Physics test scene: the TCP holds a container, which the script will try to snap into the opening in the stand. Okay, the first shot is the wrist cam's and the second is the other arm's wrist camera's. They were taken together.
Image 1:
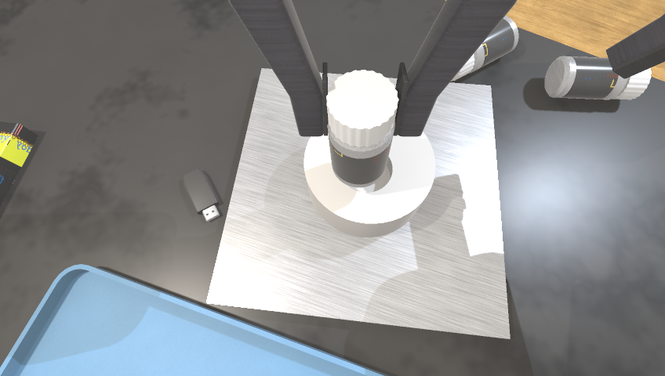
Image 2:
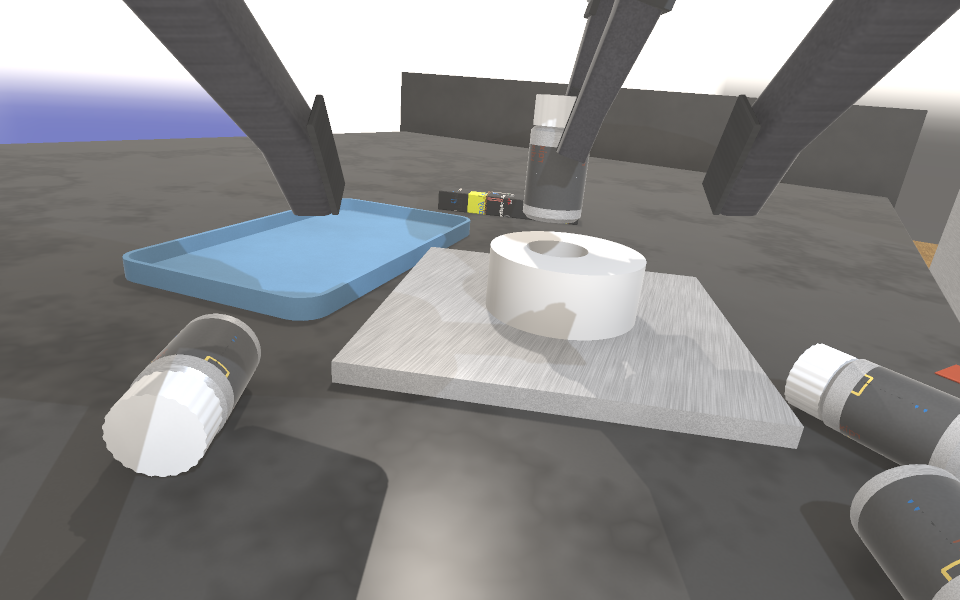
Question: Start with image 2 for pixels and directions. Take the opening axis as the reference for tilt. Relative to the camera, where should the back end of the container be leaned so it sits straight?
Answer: Toward the camera

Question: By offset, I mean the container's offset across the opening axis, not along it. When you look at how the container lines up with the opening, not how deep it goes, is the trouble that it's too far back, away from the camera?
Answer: Yes

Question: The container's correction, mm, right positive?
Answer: 4.5 mm
